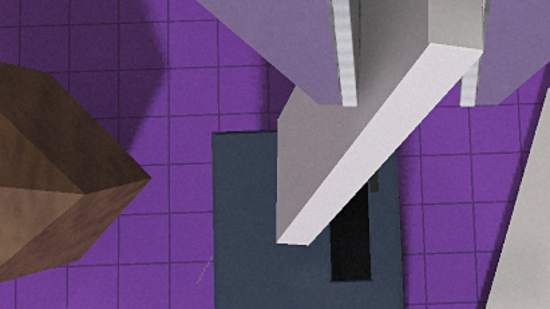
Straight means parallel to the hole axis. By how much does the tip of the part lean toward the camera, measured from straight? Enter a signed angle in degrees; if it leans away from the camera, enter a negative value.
-5°
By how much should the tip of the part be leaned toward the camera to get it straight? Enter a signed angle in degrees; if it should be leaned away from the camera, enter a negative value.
5°
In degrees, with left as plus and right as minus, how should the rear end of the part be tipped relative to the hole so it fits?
+17°
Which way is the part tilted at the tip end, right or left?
Left
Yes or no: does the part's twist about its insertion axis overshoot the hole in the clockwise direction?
Yes
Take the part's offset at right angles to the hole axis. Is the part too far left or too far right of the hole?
left
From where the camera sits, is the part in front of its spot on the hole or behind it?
behind
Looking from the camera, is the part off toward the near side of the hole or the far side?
Far side
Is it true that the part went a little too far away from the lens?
Yes
